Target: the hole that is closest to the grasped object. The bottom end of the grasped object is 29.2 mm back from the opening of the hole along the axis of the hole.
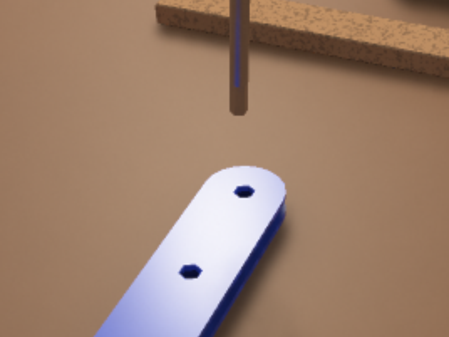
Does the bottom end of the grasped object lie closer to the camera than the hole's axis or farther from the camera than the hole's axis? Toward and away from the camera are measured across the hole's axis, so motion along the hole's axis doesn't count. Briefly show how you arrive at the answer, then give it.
Tip at x=238, y=111, hole at x=244, y=191
Gap along the axis ≈ 29.2 mm
Pushed straight in, it lands at x=242, y=194
Its miss has a component of 2.6 px closer to the camera
Scale that way ≈ 2.07 px/mm
Offset = 2.6 / 2.07 = 1.3 mm
Answer: Closer
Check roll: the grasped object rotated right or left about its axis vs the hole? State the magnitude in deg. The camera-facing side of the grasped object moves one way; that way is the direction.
Unclear from this view: probably between 8 deg left and 29 deg right. I'd look again from closer, or from another side.
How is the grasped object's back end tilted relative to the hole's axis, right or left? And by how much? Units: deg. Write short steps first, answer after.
Tip at x=238, y=111
30 mm back along its center line: x=239, y=15
If it were straight, that would be at x=233, y=12
The difference has a component of 6.0 px right
At about 3.88 px/mm, that's 6.0 / 3.88 = 1.5 mm
Its back end leans asin(1.5 / 30) = 3° that way, so its tip points left
Answer: 3 deg right
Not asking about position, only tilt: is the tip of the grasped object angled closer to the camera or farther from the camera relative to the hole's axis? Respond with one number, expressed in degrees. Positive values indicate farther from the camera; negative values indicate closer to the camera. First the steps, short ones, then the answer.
If it were straight, the grasped object would be seen about 56° from end-on
It's seen about 53° from end-on
Its back end leans 56 - 53 = 3° closer to the camera, so its tip points farther from the camera
Answer: +3
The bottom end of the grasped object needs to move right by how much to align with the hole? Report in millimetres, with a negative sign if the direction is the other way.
+0.5
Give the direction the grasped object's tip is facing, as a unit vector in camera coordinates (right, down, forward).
[-0.08, 0.65, 0.76]
